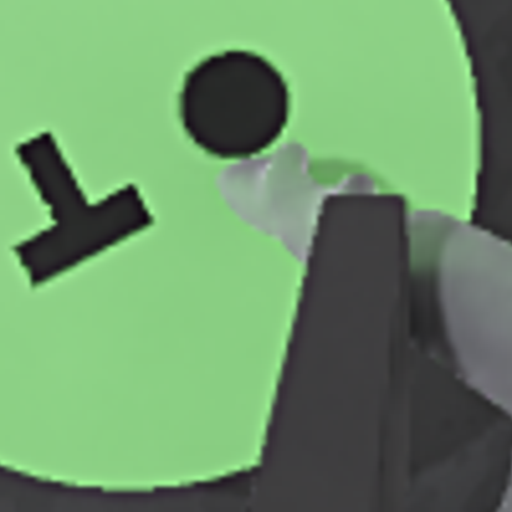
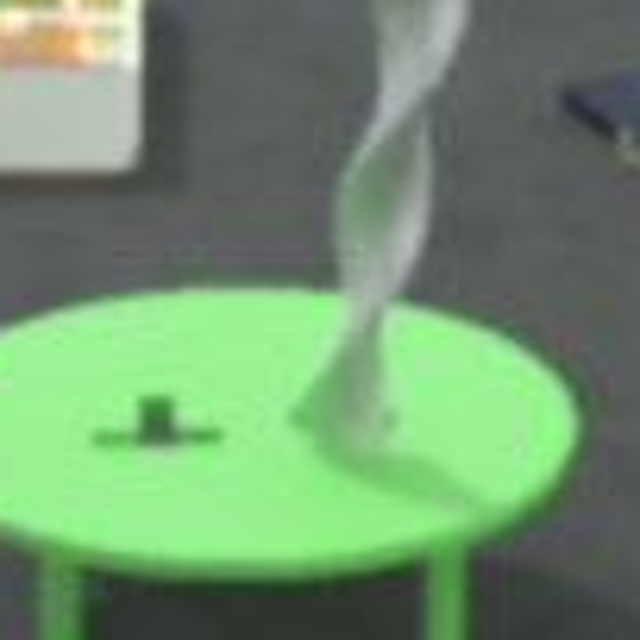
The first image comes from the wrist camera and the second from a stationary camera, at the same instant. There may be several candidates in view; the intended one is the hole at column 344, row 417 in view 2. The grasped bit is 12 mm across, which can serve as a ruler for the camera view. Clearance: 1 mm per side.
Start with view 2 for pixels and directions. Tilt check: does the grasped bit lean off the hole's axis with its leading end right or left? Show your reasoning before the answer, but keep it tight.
Leading end at [338, 436]
50 mm back along its center line: [405, 85]
If it were straight, that would be at [339, 72]
The difference has a component of 65.9 px right
At about 7.99 px/mm, that's 65.9 / 7.99 = 8.2 mm
Its rear end leans asin(8.2 / 50) = 9° that way, so its leading end points left
Answer: left
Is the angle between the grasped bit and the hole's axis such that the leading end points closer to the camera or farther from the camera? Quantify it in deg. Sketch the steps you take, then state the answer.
If it were straight, the grasped bit would be seen about 66° from end-on
It's seen about 63° from end-on
Its rear end leans 66 - 63 = 3° closer to the camera, so its leading end points farther from the camera
Answer: farther, 3°
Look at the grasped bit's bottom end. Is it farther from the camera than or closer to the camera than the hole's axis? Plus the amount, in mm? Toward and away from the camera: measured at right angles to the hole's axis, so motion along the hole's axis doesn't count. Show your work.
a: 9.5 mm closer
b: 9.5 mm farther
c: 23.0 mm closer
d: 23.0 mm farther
Leading end at [338, 436], hole at [344, 417]
Gap along the axis ≈ 1.4 mm
Pushed straight in, it lands at [338, 446]
Its miss has a component of 29.3 px closer to the camera
Scale that way ≈ 3.1 px/mm
Offset = 29.3 / 3.1 = 9.5 mm
Answer: a
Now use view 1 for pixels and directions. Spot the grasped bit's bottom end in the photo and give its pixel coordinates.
[261, 176]
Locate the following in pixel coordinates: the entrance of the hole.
[235, 106]
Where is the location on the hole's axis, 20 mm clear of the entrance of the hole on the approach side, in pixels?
[242, 126]
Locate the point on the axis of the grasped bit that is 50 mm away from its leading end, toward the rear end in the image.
[369, 240]
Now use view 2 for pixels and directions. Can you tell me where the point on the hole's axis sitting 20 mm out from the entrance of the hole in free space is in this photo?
[344, 276]
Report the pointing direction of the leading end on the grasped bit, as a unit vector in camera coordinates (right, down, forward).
[-0.19, 0.86, 0.47]
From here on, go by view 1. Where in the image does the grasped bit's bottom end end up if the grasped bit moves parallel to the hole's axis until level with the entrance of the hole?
[261, 174]
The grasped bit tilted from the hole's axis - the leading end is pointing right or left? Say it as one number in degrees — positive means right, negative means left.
-10
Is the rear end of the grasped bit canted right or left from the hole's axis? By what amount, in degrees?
right, 10°
